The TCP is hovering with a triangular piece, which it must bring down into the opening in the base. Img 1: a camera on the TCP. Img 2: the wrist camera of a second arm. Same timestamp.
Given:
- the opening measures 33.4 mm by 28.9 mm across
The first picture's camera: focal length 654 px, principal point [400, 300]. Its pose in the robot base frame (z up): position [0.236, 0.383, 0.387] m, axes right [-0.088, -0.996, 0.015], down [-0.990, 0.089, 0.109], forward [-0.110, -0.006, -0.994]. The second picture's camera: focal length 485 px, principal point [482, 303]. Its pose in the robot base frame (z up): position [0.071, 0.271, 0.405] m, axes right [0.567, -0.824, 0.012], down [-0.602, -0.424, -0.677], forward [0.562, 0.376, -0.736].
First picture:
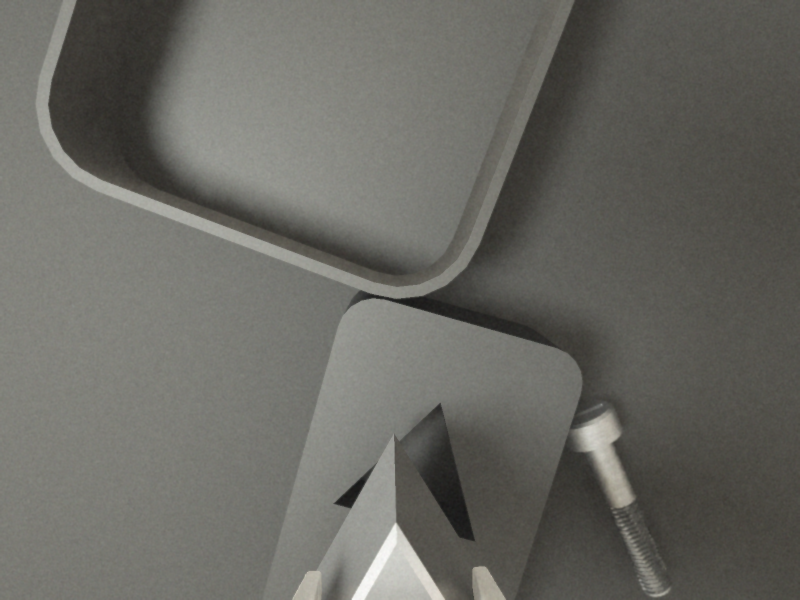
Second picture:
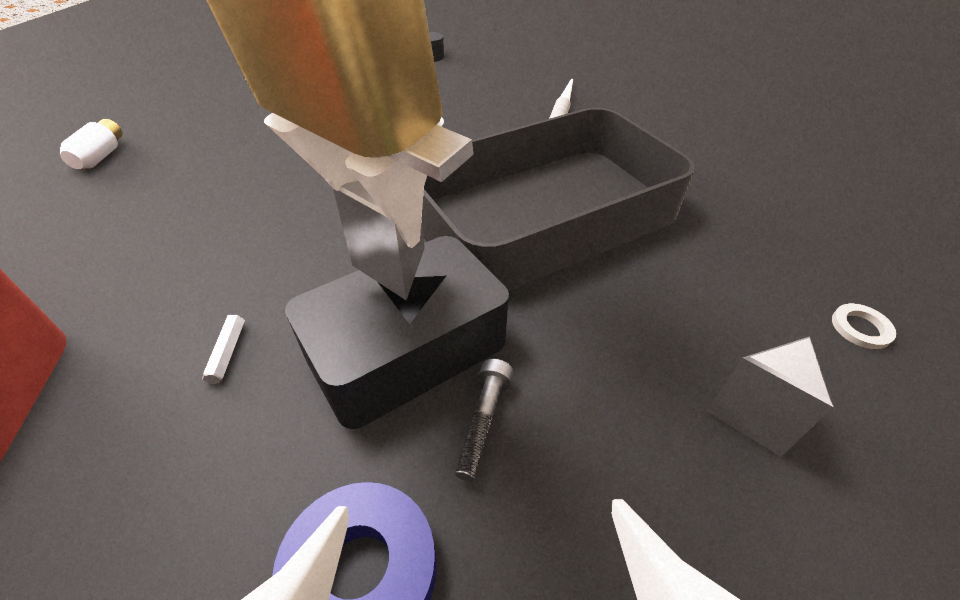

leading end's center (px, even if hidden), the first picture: [395, 521]
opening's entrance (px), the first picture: [416, 483]
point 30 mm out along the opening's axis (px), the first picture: [423, 548]
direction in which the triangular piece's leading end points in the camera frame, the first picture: [-0.02, -0.11, 0.99]
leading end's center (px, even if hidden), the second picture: [394, 272]
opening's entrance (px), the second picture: [410, 292]
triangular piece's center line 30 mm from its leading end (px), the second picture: [385, 216]
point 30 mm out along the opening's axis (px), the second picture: [403, 241]
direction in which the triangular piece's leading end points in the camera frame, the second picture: [-0.01, 0.68, 0.74]
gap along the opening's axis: 11.9 mm
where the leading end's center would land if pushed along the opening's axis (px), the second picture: [398, 291]
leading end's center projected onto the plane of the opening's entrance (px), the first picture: [395, 497]
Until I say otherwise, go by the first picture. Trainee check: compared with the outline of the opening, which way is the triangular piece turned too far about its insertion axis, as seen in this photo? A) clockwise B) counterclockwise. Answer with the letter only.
B
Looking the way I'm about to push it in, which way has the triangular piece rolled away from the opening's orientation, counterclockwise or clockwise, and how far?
Counterclockwise, 17°.
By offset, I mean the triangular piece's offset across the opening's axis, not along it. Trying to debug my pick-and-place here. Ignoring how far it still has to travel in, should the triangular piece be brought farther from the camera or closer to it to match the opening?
Closer
